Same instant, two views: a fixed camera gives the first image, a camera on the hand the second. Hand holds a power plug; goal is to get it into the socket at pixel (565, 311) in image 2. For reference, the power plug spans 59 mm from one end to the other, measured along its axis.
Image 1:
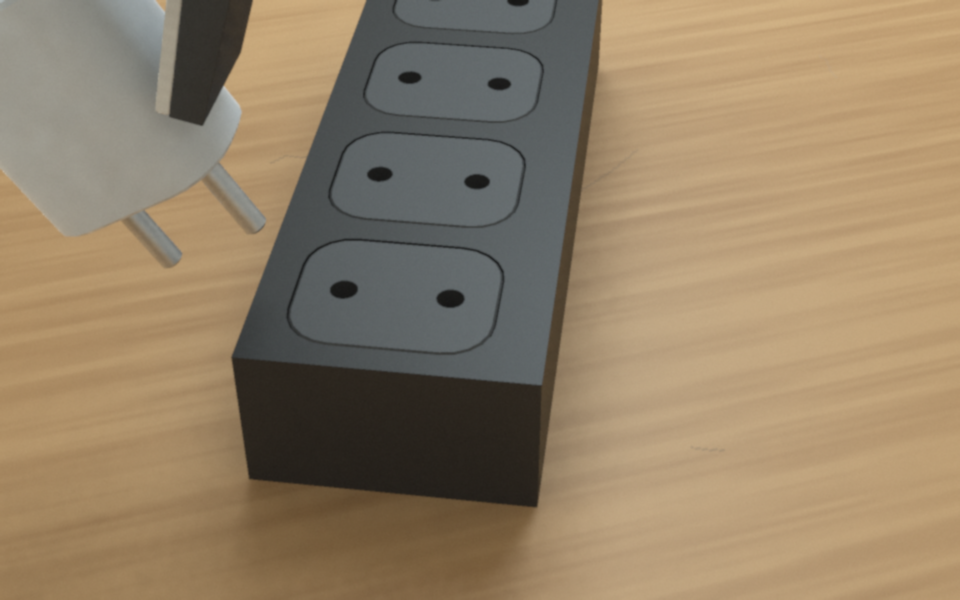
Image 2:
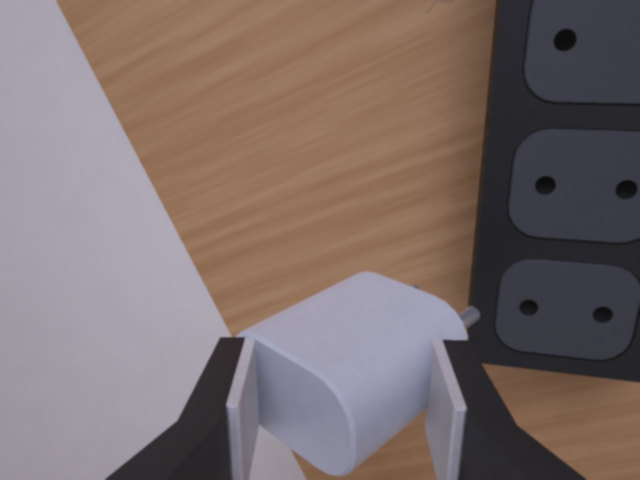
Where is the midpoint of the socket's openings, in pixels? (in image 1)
[397, 294]

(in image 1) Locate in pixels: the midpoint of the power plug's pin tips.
[215, 244]

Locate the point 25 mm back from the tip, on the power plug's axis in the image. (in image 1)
[125, 141]

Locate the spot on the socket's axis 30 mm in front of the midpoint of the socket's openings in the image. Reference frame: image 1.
[390, 153]

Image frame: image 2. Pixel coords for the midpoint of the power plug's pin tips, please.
[443, 301]

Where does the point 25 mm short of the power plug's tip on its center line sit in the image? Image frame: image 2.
[386, 337]

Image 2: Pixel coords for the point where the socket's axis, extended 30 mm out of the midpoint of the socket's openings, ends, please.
[585, 372]

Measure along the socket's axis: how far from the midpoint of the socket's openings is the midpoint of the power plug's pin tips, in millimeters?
6 mm

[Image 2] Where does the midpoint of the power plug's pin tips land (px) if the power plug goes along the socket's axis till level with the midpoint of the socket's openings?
[443, 292]

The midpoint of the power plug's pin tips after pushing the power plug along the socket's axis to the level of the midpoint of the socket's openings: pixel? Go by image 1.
[218, 270]

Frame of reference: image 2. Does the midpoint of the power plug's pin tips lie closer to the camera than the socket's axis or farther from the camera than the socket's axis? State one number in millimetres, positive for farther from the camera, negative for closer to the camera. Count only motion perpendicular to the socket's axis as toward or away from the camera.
-9

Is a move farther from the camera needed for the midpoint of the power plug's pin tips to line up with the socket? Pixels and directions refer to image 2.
Yes

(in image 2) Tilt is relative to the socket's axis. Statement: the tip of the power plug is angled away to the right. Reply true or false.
true

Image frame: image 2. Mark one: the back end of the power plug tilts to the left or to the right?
left

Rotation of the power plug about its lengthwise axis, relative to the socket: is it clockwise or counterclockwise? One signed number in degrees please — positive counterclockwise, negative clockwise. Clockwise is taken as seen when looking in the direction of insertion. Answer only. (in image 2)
-1

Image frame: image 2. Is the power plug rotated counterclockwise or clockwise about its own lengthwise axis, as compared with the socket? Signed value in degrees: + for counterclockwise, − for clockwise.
-1
